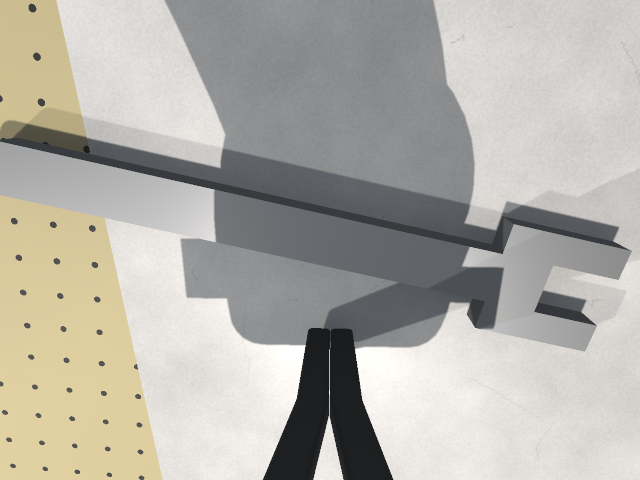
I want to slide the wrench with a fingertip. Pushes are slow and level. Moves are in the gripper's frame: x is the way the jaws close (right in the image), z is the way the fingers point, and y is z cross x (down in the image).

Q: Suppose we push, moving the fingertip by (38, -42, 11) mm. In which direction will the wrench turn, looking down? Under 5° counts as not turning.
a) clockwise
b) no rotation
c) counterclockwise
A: c

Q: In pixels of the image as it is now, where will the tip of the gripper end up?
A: (448, 224)

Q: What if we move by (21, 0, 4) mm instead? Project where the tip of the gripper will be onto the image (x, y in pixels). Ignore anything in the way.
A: (388, 333)

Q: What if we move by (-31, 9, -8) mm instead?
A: (242, 372)
